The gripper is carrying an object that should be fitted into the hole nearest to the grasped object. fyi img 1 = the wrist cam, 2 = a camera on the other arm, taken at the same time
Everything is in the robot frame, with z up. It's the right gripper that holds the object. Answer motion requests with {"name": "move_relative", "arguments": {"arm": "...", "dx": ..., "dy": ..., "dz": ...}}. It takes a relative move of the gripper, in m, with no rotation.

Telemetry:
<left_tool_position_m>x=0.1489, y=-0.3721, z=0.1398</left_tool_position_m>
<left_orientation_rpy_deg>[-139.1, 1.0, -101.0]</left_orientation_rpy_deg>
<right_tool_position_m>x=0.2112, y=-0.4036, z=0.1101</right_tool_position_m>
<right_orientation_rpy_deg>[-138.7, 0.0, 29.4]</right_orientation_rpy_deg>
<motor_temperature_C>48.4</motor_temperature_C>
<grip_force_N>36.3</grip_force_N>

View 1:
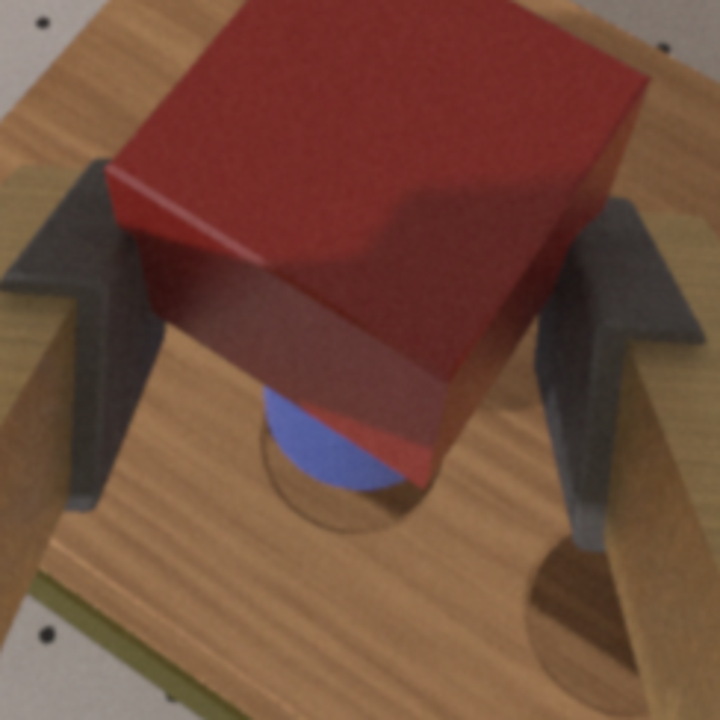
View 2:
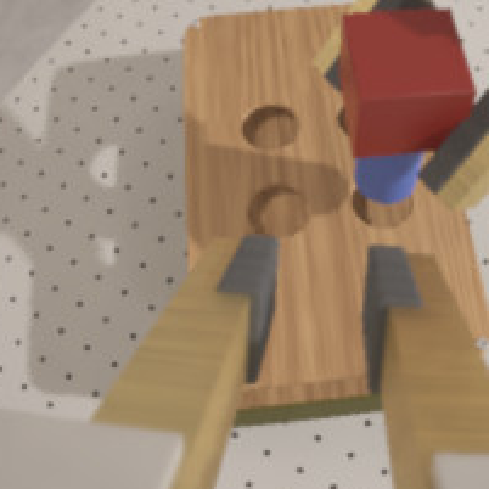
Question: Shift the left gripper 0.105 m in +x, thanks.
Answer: {"name": "move_relative", "arguments": {"arm": "left", "dx": 0.1050, "dy": 0.0000, "dz": 0.0000}}
